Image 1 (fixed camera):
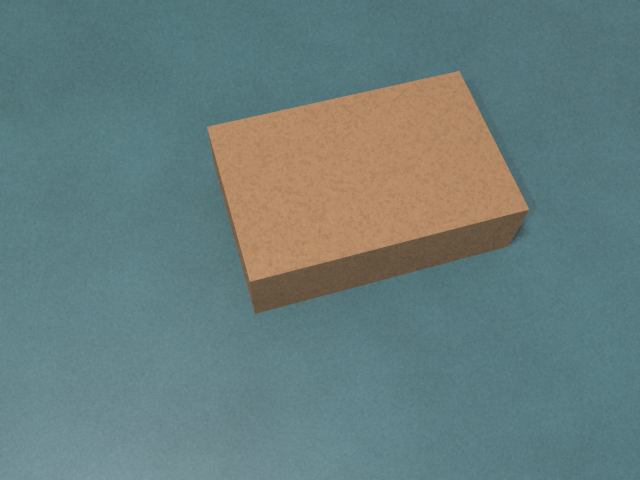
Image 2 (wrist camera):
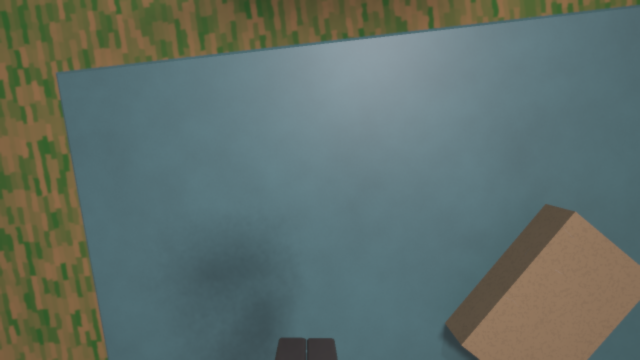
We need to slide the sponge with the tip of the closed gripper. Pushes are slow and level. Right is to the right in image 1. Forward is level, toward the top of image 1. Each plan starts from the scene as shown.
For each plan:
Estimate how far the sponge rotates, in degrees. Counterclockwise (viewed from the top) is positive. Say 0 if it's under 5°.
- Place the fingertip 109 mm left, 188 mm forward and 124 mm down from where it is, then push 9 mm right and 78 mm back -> 0
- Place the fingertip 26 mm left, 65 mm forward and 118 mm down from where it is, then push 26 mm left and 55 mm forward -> 23
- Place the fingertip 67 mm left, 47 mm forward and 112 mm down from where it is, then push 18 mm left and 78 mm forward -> 41
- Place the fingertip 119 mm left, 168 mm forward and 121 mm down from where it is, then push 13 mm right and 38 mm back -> 0
